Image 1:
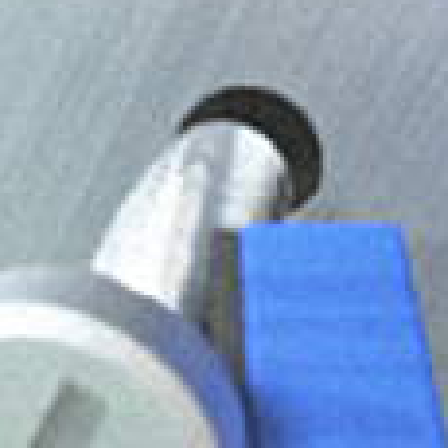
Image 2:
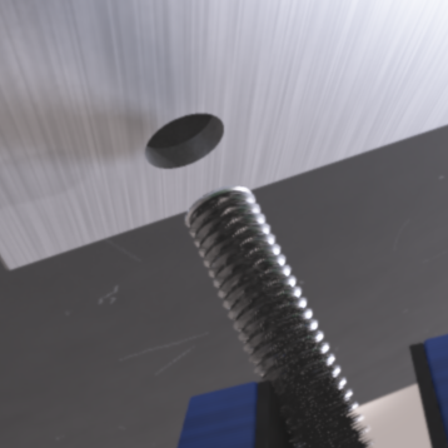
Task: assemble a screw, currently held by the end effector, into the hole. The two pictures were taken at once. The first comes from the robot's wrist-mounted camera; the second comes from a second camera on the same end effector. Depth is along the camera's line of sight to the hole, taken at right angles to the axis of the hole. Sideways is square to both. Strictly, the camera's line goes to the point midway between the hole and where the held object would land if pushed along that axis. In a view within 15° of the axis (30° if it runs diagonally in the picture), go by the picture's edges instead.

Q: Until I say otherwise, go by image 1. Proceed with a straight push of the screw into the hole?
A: No. Shift the screw 0.6 mm farther from the camera. Then guide it straight in.
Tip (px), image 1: (222, 187)
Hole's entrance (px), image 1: (246, 162)
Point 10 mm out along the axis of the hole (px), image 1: (218, 209)
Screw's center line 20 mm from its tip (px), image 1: (152, 301)
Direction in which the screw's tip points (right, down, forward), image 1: [0.24, -0.36, 0.90]
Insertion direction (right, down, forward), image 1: [0.24, -0.36, 0.90]
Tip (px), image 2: (217, 205)
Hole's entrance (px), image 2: (185, 142)
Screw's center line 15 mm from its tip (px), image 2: (276, 327)
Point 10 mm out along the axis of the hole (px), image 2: (221, 217)
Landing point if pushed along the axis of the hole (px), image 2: (188, 144)
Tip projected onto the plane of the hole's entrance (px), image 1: (246, 150)

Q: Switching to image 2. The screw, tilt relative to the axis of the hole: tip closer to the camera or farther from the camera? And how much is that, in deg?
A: 0.0°
